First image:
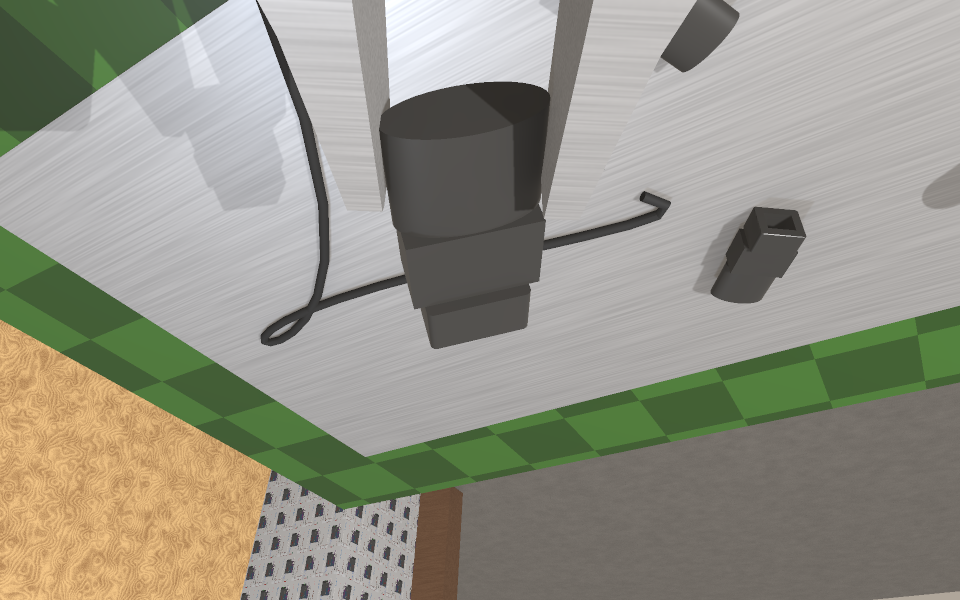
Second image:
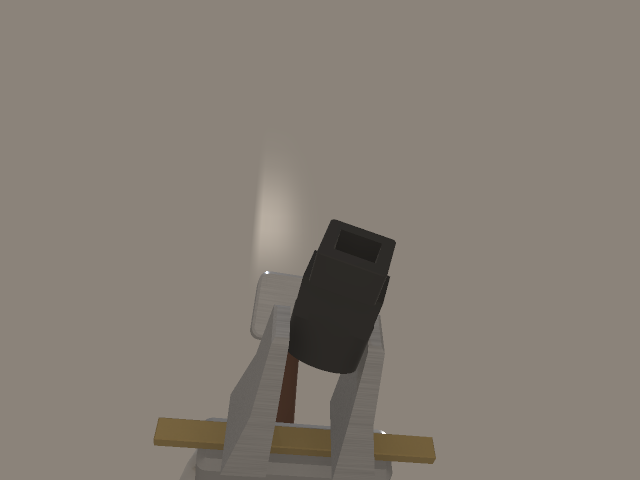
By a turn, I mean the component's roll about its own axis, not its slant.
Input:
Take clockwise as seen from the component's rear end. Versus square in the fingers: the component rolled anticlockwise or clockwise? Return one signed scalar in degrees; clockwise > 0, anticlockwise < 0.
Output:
-16
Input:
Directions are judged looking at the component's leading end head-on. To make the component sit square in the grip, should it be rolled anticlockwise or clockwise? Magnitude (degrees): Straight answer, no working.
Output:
16 degrees anticlockwise
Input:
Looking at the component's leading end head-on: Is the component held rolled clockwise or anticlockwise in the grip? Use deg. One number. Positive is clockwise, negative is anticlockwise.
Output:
16
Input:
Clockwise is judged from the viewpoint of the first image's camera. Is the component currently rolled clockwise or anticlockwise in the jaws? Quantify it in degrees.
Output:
16 degrees anticlockwise
